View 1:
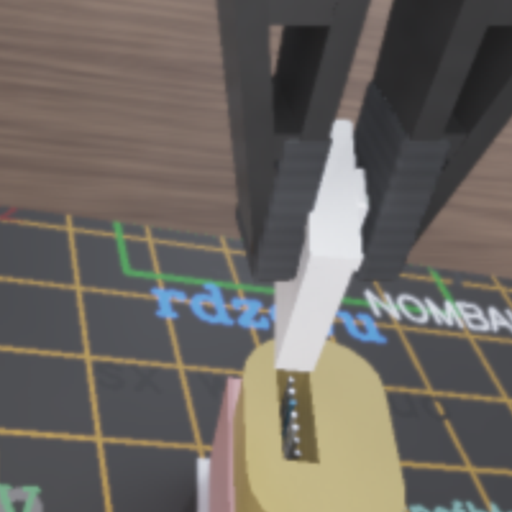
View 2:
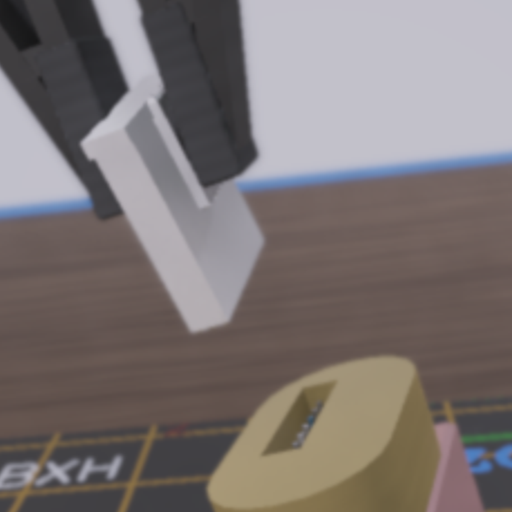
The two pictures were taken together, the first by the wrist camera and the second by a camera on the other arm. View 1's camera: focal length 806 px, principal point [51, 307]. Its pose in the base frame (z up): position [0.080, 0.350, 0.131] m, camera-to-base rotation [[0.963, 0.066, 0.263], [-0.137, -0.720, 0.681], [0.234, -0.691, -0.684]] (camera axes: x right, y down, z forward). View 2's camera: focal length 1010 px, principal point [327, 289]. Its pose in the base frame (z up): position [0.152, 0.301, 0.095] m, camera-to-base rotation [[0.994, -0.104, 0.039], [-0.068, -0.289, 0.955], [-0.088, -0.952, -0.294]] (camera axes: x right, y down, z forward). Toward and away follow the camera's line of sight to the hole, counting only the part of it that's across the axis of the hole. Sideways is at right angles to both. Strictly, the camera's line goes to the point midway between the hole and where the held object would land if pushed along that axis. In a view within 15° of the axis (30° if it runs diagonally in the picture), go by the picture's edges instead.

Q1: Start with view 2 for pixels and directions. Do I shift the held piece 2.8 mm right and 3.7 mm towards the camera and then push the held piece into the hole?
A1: Not yet. Swing the held piece's tail end 7 degrees right and 11 degrees away from the camera, pivoting on its leading end. Then make that move, and push it straight in.
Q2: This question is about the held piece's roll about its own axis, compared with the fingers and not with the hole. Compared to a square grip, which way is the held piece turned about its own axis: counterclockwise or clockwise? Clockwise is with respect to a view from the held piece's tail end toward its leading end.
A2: Clockwise
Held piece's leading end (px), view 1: [292, 310]
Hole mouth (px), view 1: [296, 408]
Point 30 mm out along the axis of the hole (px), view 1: [342, 260]
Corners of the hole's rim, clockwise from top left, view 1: [275, 358], [308, 362], [319, 464], [282, 459]
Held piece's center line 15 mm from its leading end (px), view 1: [313, 244]
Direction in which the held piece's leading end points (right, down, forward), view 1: [0.07, 0.57, 0.82]
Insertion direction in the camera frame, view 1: [0.00, 0.74, 0.68]
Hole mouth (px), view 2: [301, 415]
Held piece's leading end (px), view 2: [231, 285]
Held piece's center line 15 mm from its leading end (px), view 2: [178, 184]
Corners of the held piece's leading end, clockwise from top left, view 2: [232, 252], [265, 242], [229, 323], [192, 334]
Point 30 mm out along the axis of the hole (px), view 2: [222, 195]
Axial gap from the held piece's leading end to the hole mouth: 18.4 mm
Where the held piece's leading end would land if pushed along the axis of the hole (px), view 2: [278, 414]
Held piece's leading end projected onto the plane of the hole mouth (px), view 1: [269, 394]
